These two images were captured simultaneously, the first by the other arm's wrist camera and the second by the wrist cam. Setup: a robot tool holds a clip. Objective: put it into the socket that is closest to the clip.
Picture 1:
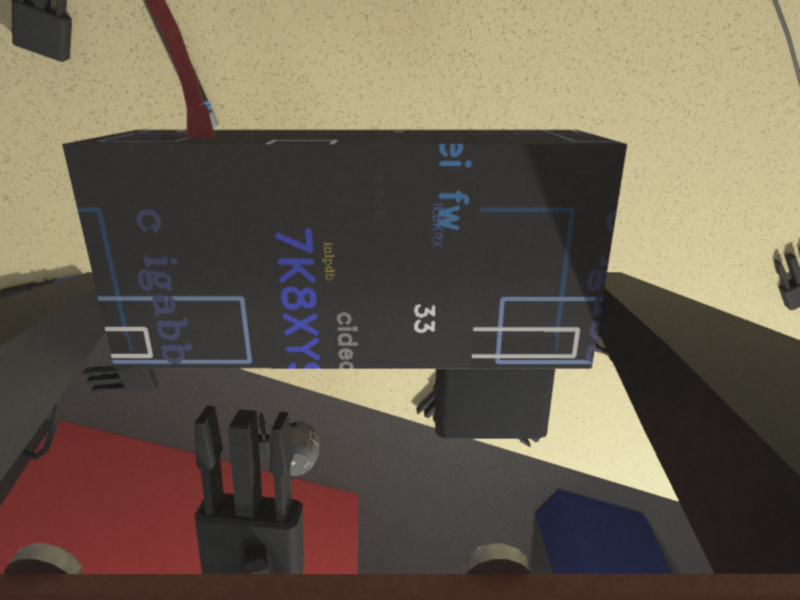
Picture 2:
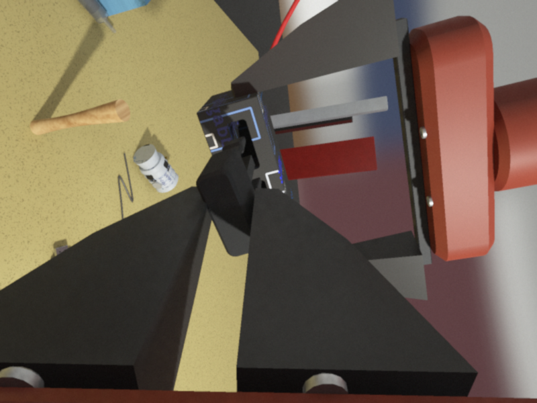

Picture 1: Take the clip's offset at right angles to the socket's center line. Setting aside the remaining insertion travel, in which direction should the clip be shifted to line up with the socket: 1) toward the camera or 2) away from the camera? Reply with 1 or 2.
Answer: 2
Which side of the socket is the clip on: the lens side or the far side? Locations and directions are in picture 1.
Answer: the lens side
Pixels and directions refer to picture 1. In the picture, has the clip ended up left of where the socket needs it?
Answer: No
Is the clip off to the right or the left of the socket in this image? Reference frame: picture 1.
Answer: The right
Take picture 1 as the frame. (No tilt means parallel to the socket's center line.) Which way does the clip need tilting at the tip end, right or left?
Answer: Left
